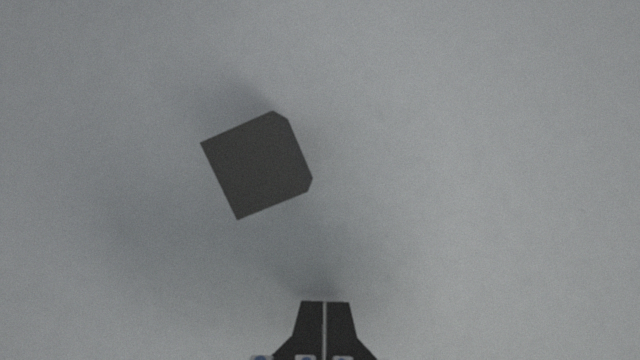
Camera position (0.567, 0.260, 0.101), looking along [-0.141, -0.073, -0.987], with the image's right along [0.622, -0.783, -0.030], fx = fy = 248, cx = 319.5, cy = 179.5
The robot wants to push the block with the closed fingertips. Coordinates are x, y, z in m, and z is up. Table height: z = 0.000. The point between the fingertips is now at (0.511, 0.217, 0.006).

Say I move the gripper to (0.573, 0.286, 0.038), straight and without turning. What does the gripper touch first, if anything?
The block

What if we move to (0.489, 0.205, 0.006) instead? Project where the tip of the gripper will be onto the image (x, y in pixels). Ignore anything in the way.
(314, 358)

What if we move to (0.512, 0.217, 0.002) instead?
(326, 301)
